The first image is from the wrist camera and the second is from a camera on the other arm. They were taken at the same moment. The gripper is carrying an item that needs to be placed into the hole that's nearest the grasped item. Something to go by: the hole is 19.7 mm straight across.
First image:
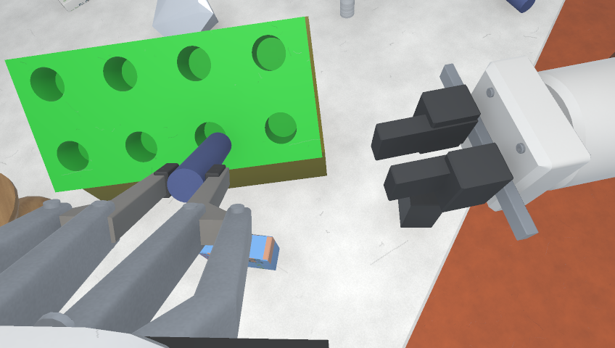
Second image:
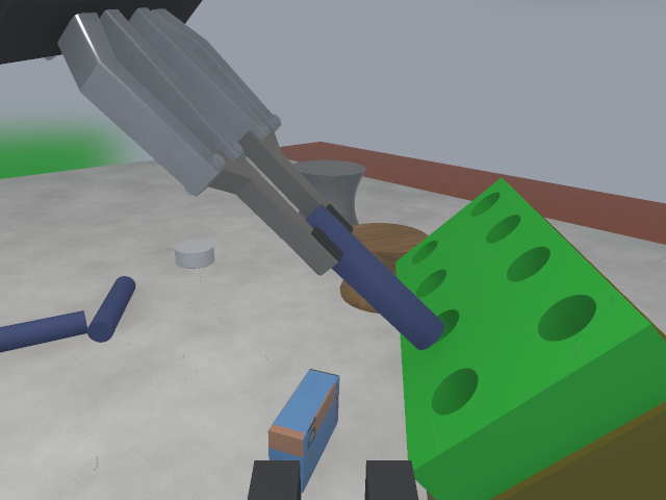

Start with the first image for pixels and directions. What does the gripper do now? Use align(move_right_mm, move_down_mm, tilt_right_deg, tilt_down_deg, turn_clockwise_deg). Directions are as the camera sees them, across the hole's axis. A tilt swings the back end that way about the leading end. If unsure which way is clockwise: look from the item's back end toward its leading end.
align(-5.2, -4.0, -2, -1, 0)
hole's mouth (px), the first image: (210, 137)
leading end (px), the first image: (218, 144)
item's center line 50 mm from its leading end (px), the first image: (198, 170)
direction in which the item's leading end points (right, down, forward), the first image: [-0.05, -0.33, 0.94]
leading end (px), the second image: (429, 335)
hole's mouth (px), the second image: (440, 326)
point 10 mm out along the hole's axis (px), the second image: (425, 310)
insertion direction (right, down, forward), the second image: [0.68, 0.70, 0.20]
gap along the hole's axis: 2.1 mm
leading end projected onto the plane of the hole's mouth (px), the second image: (432, 338)
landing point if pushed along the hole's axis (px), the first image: (219, 144)
